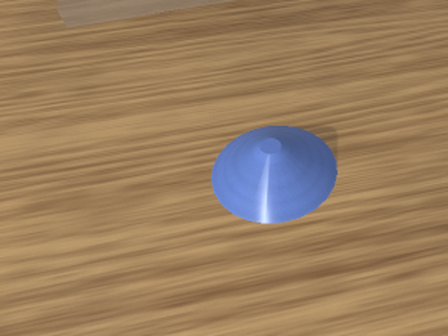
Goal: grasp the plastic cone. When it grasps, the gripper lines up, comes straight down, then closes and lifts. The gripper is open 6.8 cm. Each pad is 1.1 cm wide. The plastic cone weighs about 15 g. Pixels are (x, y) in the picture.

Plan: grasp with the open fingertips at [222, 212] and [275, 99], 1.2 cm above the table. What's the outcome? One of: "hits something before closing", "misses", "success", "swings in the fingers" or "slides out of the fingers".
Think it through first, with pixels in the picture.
Way in: clear.
The fingers overlap it by 0.5 cm from their tips.
They meet a corner or a slope.
That's too steep for friction to hold.
Answer: slides out of the fingers
